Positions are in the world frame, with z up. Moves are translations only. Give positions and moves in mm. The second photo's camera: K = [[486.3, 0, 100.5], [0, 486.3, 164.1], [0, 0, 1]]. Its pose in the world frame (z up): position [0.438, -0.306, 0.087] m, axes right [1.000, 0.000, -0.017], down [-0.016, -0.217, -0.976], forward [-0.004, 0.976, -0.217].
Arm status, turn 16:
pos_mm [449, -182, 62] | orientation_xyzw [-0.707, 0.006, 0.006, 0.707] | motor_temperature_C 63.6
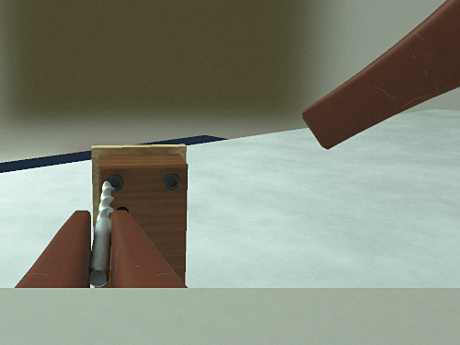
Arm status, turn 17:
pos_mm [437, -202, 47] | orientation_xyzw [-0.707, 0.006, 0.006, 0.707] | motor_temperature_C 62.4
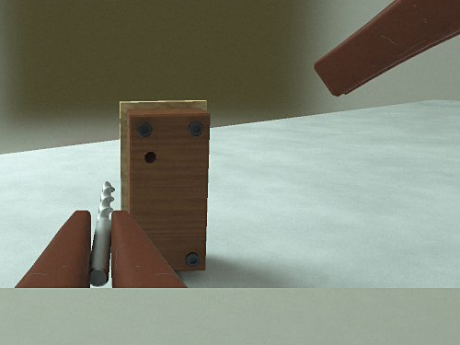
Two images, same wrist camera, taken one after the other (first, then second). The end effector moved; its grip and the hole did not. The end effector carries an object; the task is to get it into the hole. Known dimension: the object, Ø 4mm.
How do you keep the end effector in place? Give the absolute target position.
[437, -202, 47]
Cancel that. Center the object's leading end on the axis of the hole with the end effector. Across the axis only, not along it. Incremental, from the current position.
[16, 0, 1]
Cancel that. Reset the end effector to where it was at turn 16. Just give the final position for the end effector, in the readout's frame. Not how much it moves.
[449, -182, 62]
